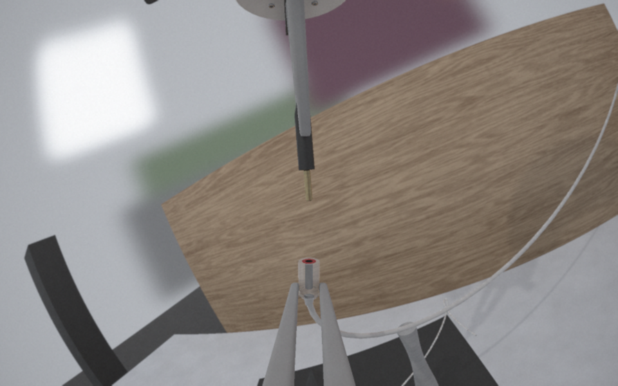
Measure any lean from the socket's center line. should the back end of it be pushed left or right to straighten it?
right
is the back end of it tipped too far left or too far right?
left
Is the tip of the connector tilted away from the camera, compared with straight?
No
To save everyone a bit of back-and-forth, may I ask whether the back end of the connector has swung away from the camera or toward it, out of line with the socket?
Away
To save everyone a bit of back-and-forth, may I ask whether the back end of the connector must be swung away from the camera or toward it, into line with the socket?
Toward
